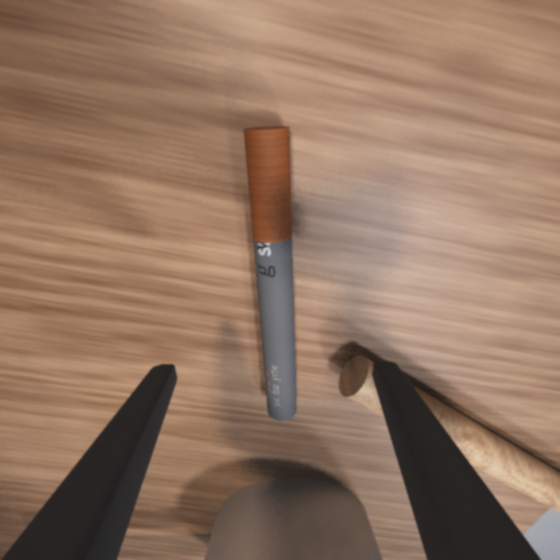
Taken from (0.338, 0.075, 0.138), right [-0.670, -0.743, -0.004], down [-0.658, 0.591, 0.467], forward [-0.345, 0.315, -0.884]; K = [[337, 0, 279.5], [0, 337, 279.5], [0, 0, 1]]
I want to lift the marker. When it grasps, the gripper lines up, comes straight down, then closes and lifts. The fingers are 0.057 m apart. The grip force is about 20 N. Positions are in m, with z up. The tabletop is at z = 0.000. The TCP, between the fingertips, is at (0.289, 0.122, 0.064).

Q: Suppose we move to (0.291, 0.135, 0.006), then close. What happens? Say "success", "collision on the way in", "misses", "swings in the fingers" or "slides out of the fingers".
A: success
